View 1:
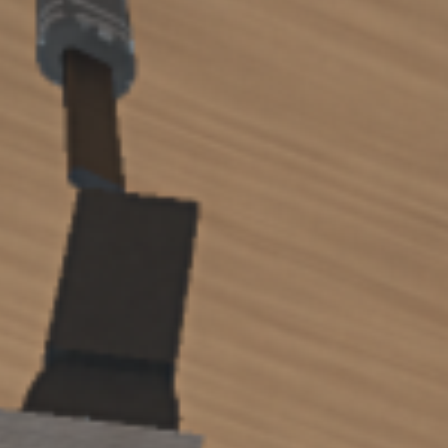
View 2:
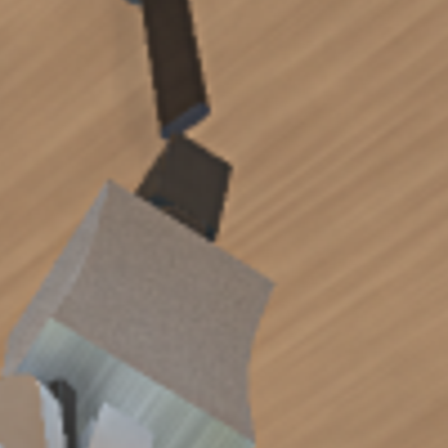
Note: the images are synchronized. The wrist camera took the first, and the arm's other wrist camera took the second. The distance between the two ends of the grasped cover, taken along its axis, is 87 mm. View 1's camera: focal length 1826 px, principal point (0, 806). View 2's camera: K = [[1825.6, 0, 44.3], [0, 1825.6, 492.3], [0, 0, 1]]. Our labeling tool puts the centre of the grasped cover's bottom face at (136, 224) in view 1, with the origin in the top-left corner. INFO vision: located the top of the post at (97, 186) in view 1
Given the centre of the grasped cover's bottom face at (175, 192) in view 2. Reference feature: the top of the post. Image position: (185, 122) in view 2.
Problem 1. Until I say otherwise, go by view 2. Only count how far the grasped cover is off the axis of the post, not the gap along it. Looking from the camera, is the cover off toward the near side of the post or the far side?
Far side
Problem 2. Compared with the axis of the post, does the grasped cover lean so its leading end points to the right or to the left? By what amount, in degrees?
8° right
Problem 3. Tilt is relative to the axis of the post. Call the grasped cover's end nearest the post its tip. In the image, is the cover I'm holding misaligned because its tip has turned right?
Yes
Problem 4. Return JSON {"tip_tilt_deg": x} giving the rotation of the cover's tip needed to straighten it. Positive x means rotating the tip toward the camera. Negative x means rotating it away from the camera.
{"tip_tilt_deg": 17}
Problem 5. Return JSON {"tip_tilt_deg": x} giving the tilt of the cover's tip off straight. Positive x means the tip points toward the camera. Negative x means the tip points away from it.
{"tip_tilt_deg": -17}
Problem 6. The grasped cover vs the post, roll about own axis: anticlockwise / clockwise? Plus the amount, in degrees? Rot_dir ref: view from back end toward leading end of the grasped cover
22° anticlockwise
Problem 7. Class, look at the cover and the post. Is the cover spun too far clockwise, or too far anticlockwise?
anticlockwise
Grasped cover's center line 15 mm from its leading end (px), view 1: (117, 327)
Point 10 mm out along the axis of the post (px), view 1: (100, 225)
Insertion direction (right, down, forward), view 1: [0.01, -0.64, 0.77]
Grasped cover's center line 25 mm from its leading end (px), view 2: (152, 268)
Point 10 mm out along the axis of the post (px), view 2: (192, 170)
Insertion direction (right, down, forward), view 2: [-0.03, -0.67, 0.75]
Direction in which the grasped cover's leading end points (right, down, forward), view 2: [0.15, -0.44, 0.88]
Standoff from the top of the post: 9.4 mm
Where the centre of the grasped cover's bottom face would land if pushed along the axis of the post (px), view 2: (168, 147)
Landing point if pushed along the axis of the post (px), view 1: (131, 187)
